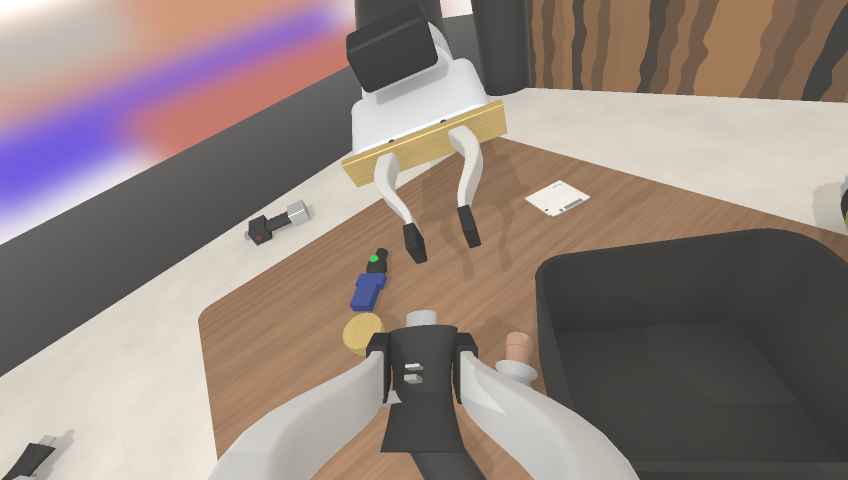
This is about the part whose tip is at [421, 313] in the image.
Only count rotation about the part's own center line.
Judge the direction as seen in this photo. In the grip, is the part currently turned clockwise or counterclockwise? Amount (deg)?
counterclockwise, 19°
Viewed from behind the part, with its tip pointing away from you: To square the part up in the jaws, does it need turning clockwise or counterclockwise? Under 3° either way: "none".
clockwise
